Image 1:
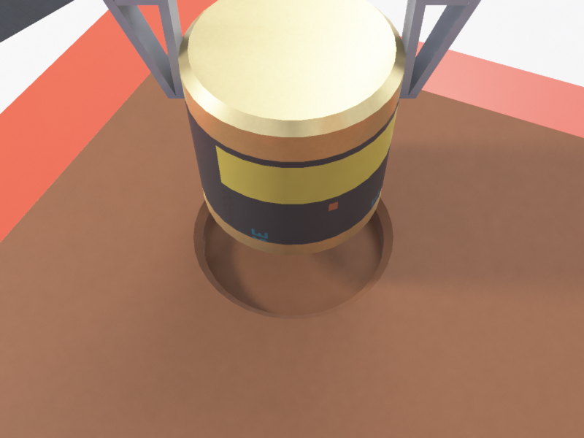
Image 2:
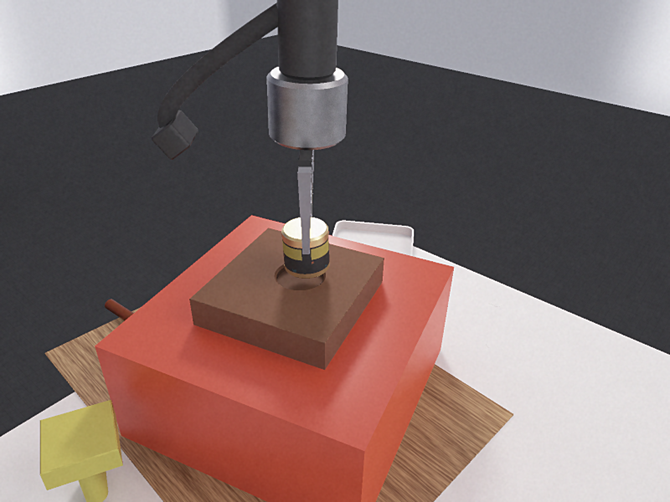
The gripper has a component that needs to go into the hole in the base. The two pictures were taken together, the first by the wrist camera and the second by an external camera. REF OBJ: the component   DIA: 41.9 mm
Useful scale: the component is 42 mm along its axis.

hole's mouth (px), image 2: [300, 274]
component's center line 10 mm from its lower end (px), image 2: [306, 257]

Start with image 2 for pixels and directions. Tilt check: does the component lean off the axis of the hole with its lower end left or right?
right

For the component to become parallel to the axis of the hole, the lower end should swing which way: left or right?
left
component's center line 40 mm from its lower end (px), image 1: [291, 53]

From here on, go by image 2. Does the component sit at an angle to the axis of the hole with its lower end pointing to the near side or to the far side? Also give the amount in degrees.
0°
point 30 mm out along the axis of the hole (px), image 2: [299, 248]
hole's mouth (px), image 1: [293, 229]
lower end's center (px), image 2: [307, 266]
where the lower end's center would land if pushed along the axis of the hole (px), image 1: [292, 207]
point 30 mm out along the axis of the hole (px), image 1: [293, 145]
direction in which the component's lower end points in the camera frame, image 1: [0.00, 0.56, 0.83]
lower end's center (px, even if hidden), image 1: [292, 183]
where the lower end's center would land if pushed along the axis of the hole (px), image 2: [307, 274]
